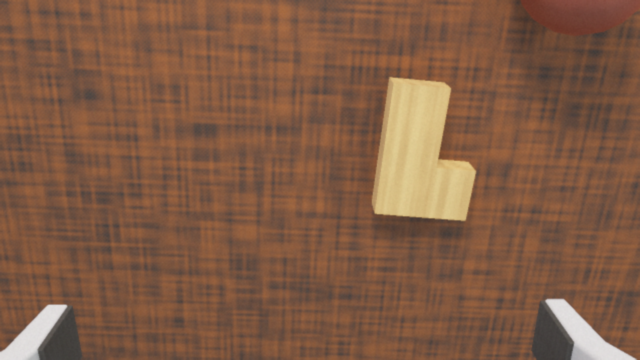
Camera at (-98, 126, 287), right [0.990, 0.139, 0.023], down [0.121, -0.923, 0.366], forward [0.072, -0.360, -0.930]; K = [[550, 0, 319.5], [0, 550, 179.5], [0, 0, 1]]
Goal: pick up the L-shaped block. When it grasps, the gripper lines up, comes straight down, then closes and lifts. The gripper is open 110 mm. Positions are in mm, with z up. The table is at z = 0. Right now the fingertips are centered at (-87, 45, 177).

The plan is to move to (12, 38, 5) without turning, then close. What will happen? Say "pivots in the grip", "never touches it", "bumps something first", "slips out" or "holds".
bumps something first

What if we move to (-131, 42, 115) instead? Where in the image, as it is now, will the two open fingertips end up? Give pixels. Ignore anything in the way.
(17, 211) and (339, 209)

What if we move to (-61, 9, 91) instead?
(224, 278) and (489, 275)
